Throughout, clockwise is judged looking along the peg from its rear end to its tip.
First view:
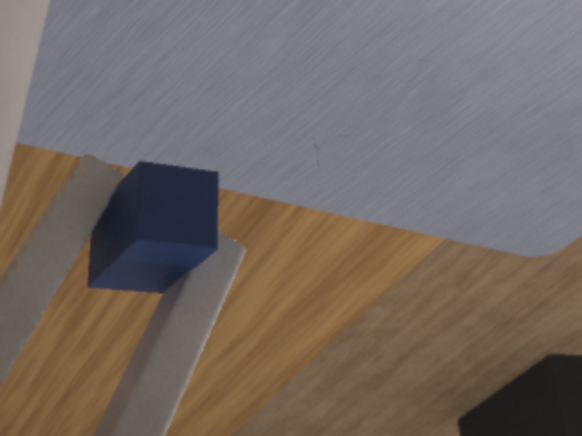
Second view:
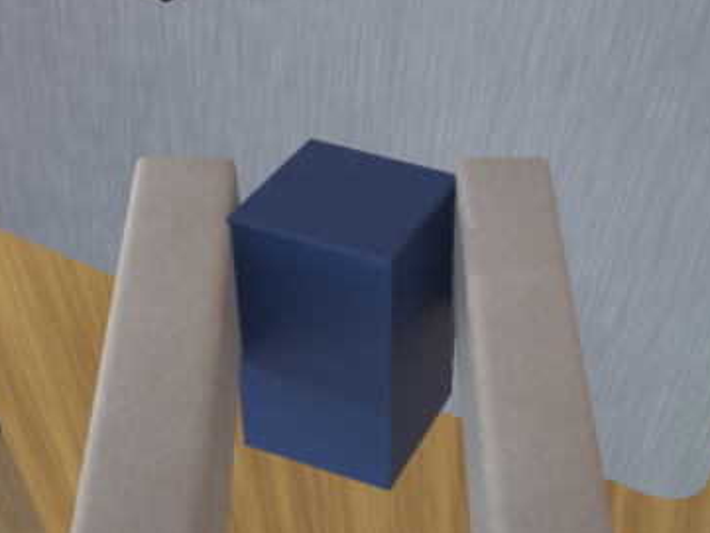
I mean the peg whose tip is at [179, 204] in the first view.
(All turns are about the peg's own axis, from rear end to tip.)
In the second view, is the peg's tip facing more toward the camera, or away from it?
away

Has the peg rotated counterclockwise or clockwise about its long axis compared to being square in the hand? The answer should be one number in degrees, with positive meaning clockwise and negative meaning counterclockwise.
26.1

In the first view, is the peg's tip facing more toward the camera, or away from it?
toward
